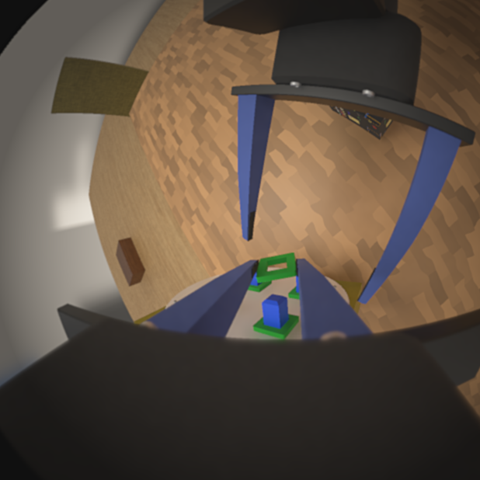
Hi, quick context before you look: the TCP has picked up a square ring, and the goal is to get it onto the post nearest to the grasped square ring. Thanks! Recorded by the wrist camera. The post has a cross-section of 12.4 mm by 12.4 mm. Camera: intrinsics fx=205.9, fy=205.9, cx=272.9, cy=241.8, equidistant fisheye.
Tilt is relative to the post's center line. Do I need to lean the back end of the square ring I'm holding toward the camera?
No.
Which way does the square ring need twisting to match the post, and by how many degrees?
Clockwise, 25°
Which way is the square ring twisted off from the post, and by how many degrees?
Counterclockwise, 25°
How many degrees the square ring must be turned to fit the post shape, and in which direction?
25° clockwise
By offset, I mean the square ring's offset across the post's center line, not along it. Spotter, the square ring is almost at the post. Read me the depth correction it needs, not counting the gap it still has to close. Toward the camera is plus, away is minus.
+4.2 mm
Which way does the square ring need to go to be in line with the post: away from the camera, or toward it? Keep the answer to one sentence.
It needs to go toward the camera.
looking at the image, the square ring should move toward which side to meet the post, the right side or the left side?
the left side
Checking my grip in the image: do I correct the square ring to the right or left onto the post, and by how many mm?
Left, 3.5 mm
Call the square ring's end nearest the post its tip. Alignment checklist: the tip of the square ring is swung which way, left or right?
right
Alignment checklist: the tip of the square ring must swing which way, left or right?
left
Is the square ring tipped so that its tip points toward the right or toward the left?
Its tip points toward the right.
